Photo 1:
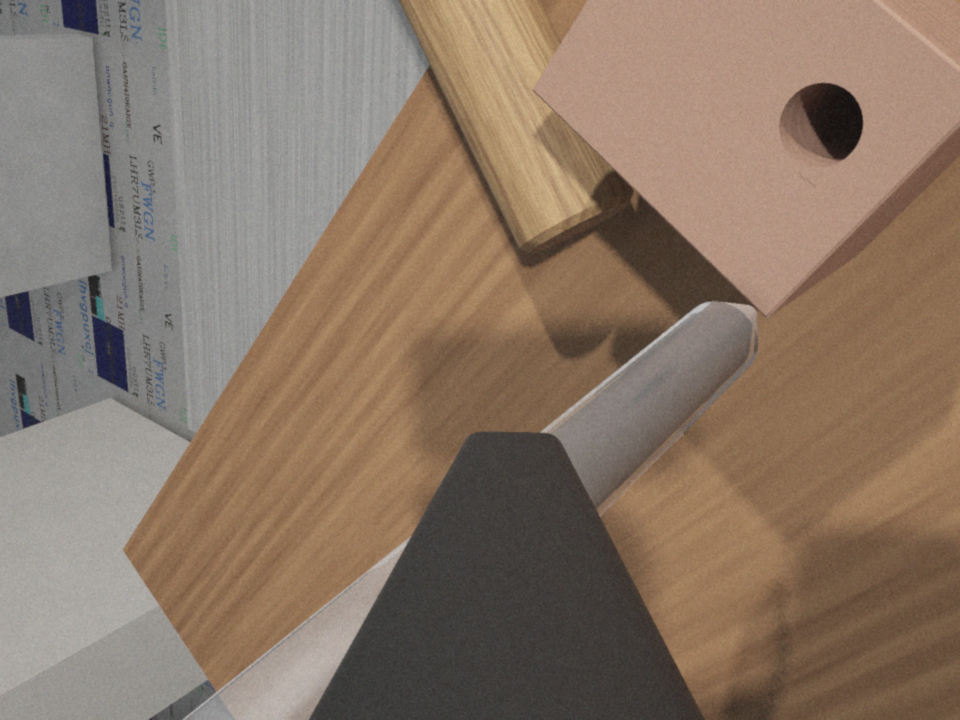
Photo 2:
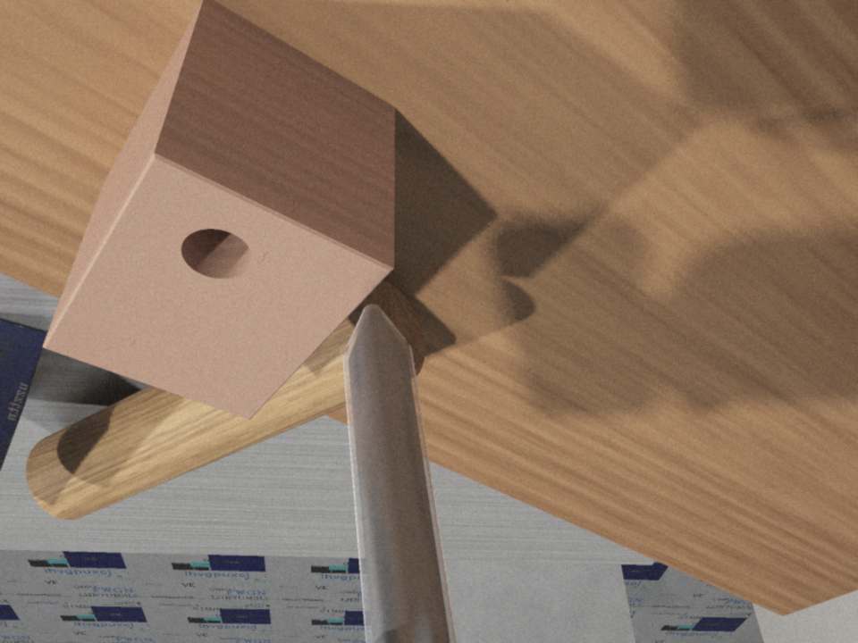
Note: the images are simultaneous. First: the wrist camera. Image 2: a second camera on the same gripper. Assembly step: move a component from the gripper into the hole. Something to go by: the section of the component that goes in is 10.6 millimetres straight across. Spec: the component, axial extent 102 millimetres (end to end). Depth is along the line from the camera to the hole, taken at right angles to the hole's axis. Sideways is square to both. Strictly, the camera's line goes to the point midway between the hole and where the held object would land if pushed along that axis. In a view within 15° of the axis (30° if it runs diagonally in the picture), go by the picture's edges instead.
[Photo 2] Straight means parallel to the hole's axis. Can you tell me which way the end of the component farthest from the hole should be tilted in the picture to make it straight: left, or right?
Left

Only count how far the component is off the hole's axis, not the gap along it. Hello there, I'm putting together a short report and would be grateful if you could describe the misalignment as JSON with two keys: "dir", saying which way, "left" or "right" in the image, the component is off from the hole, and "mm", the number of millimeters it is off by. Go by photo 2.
{"dir": "right", "mm": 25.5}

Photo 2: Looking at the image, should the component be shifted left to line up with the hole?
Yes

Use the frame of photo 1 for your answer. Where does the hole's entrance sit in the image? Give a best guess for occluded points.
(820, 125)

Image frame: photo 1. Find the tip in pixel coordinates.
(747, 313)

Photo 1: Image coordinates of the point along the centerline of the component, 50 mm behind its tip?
(557, 484)

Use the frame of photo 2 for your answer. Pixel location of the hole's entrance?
(216, 254)

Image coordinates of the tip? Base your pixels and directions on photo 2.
(372, 309)

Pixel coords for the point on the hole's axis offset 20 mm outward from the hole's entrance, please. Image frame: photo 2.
(196, 349)

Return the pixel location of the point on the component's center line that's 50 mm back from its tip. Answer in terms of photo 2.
(408, 616)

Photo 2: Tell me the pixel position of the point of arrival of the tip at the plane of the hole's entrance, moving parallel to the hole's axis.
(373, 268)

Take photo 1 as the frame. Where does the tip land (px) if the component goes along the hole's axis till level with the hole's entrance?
(771, 298)
